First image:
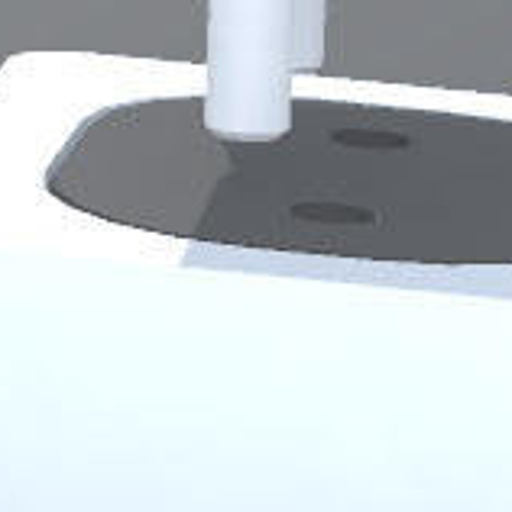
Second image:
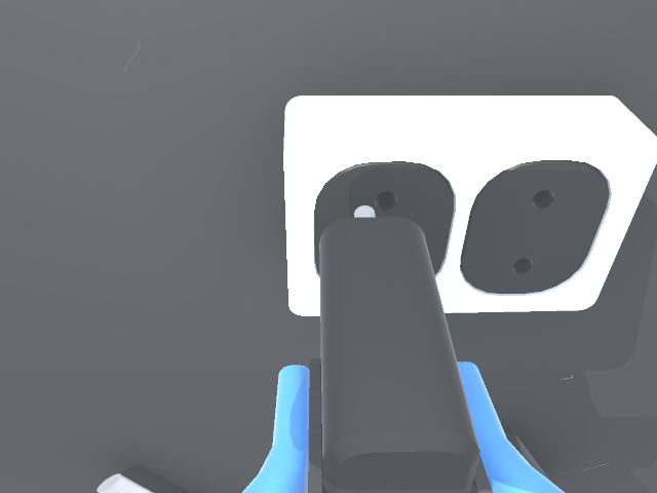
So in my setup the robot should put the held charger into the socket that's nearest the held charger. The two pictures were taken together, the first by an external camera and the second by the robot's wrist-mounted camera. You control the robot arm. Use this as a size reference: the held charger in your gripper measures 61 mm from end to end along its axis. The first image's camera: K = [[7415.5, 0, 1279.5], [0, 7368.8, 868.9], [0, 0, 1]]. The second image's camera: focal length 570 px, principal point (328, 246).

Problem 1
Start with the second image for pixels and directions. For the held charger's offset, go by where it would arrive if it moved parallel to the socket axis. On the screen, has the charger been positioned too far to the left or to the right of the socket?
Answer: It has been positioned too far to the left.
